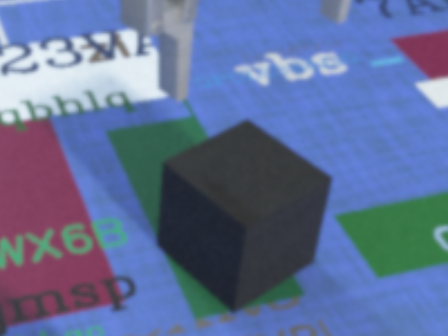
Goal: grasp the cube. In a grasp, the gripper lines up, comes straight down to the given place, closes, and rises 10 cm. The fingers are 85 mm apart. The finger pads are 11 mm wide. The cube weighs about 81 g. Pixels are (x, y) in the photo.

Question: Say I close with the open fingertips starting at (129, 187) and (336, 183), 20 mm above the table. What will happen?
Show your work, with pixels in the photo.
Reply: Way in: clear.
The fingers overlap it by 25 mm from their tips.
They meet a corner or a slope.
That's too steep for friction to hold.
Answer: It slips out as the fingers close.
